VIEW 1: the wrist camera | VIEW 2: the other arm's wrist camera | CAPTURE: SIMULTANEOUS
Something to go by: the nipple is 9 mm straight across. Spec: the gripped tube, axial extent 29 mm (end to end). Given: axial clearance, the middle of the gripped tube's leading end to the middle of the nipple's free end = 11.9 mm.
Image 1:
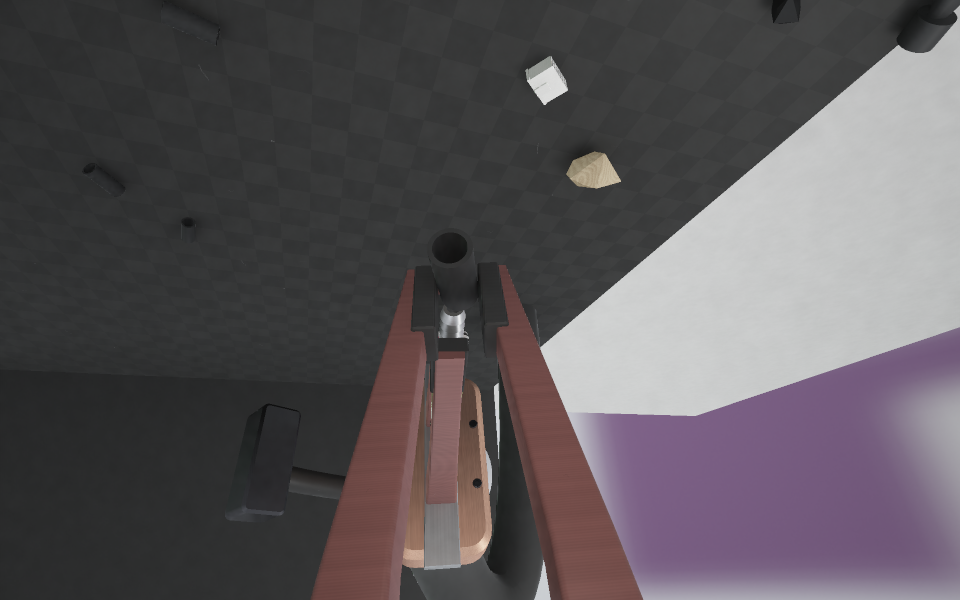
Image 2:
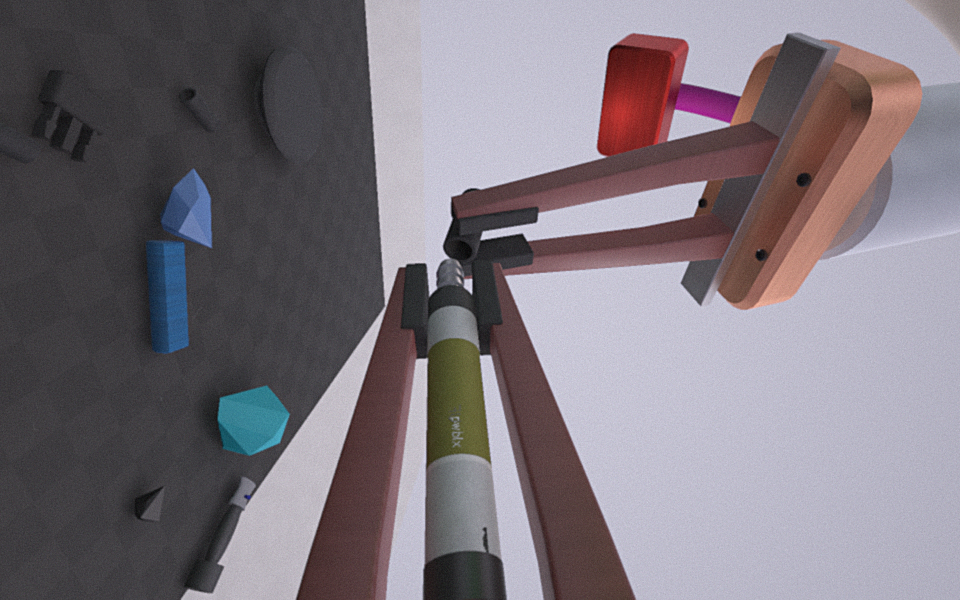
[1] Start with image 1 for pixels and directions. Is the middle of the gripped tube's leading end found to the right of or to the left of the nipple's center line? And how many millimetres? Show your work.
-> Leading end at (459, 293), nipple at (453, 308)
Gap along the axis ≈ 11.9 mm
Pushed straight on, it lands at (457, 316)
Its miss has a component of 4.8 px right
Scale that way ≈ 2.93 px/mm
Offset = 4.8 / 2.93 = 1.6 mm
Answer: 1.6 mm right
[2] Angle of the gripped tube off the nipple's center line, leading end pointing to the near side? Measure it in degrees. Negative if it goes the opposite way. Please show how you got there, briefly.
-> Leading end at (459, 293)
20 mm back along its center line: (453, 263)
If it were straight, that would be at (463, 248)
The difference has a component of 13.9 px to the near side
At about 2.49 px/mm, that's 13.9 / 2.49 = 5.6 mm
Its rear end leans asin(5.6 / 20) = 16° that way, so its leading end points to the far side
Answer: -16
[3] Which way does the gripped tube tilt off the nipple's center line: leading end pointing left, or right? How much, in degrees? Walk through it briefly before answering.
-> Leading end at (459, 293)
20 mm back along its center line: (453, 263)
If it were straight, that would be at (463, 248)
The difference has a component of 9.1 px left
At about 3.54 px/mm, that's 9.1 / 3.54 = 2.6 mm
Its rear end leans asin(2.6 / 20) = 7° that way, so its leading end points right
Answer: 7 degrees right
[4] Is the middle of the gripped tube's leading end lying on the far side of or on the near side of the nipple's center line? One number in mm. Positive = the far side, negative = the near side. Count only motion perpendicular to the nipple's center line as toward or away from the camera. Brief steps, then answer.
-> Image 1: leading end at (459, 293), nipple at (453, 308)
Image 2: leading end at (459, 250), nipple at (449, 267)
Let g be the gap along the axis, d the offset away from image 1's camera, and s the offset to the right in image 1
s ≈ 1.6 mm
In image 1 it looks 4.7 mm out along the axis: 0.63 g + 0.78 d - 0.01 s = 4.7
In image 2 it looks 3.7 mm across the axis (right is positive): -0.99 d + 0.11 s = 3.7
Solving: g = 11.9 mm, d = -3.6 mm
Answer: -3.6
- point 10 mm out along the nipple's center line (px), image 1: (454, 289)
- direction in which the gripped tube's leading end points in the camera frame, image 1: [0.05, 0.41, 0.91]
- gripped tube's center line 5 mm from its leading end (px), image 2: (462, 240)
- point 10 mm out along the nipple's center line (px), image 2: (448, 250)
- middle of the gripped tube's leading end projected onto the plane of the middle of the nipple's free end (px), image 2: (461, 270)
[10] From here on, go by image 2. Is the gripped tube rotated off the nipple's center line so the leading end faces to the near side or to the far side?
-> far side
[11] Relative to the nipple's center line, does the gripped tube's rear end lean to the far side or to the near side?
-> near side
